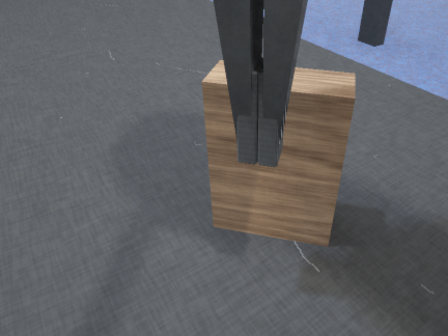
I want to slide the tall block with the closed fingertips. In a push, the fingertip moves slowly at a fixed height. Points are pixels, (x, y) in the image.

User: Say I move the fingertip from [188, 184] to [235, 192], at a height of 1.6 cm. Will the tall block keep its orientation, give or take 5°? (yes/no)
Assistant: yes
